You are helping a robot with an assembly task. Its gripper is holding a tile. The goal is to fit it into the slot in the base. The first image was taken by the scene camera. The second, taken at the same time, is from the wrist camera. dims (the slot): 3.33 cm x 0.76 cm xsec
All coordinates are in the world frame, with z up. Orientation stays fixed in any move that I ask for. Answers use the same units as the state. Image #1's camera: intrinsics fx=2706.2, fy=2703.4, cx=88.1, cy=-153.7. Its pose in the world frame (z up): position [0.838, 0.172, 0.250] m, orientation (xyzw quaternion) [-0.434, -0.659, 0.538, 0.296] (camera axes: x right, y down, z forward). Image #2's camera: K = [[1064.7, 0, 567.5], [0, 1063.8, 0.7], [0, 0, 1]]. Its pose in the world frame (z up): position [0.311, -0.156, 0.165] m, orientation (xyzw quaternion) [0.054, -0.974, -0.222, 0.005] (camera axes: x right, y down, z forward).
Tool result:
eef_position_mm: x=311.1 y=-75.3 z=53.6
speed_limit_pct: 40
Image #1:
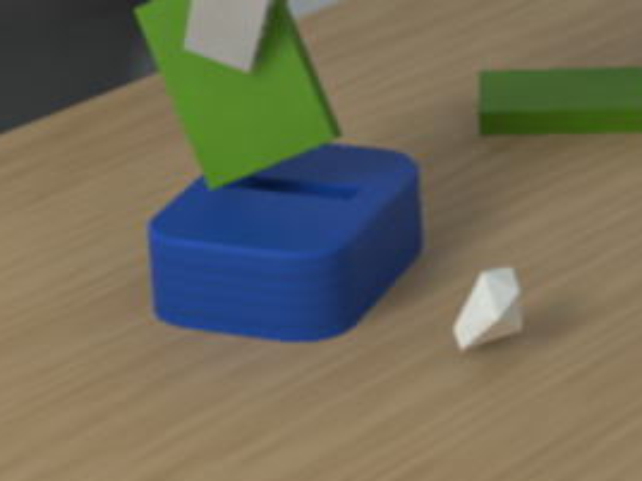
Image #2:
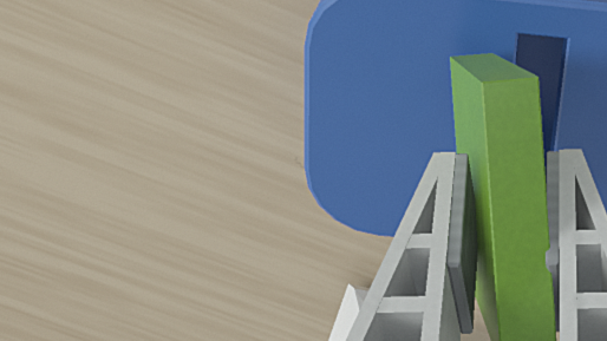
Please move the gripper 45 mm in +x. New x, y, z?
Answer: x=356.1 y=-75.3 z=53.6
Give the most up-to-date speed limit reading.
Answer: 40%
